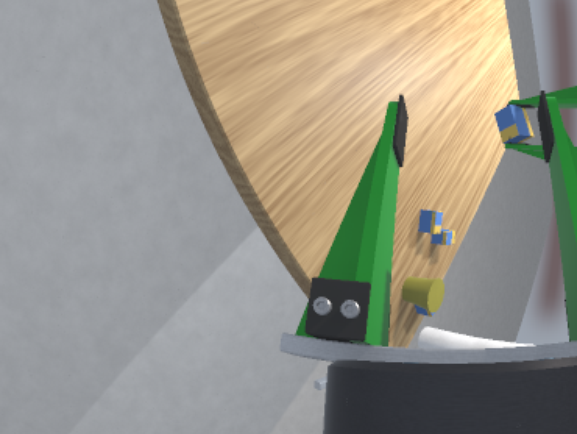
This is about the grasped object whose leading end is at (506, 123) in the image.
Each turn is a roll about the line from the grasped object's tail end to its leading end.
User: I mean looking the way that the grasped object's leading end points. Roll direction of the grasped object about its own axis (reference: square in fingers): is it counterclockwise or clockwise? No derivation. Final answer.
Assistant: clockwise
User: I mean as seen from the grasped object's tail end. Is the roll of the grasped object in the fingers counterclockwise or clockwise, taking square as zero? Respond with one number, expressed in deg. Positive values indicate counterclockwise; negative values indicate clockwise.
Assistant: -23
